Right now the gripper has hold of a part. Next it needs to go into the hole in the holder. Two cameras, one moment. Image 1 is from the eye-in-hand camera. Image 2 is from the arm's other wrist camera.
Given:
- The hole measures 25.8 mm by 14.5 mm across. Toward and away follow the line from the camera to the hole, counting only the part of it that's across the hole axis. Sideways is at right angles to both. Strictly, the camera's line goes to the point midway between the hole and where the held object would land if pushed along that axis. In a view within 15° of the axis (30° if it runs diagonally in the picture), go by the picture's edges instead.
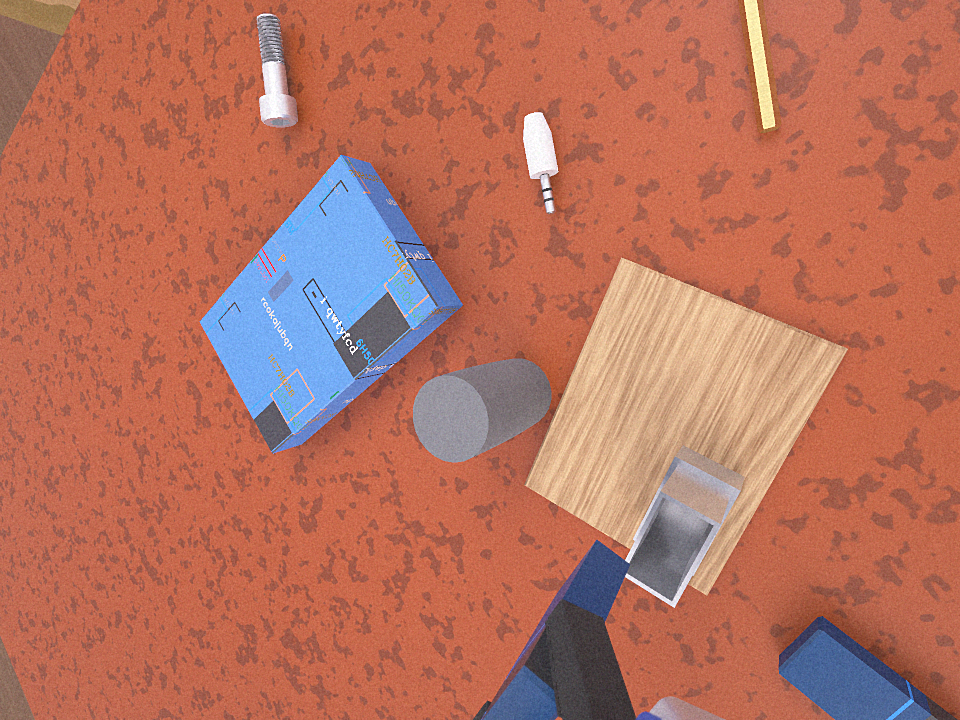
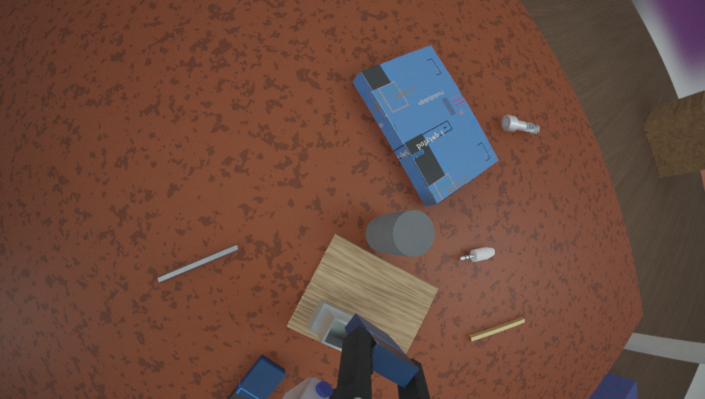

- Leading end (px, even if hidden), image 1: (592, 578)
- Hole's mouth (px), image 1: (667, 549)
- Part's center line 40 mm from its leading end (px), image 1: (532, 691)
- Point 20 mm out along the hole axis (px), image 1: (651, 581)
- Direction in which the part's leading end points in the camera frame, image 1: [0.44, -0.22, 0.87]
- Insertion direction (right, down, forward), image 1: [0.47, -0.11, 0.88]
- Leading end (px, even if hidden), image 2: (366, 330)
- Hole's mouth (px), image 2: (349, 339)
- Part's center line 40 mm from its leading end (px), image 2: (386, 360)
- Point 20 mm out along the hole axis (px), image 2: (359, 350)
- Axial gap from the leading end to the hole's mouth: 26.3 mm
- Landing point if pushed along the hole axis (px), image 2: (352, 318)
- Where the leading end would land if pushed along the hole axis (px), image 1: (620, 538)

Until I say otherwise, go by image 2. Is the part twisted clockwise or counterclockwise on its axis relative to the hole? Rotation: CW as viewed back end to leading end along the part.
Clockwise

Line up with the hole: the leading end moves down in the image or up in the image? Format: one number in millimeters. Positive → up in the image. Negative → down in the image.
-12.8

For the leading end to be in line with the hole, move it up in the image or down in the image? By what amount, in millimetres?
Down, 12.8 mm

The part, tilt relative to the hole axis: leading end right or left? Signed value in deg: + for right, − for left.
6

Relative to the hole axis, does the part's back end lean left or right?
Left

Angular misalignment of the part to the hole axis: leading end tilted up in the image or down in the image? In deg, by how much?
Up, 1°

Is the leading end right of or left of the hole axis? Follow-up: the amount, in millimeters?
Right, 1.9 mm

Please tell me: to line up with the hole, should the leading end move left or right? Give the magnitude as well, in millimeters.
Left, 1.9 mm

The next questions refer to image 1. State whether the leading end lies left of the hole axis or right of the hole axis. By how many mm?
Left, 11.9 mm
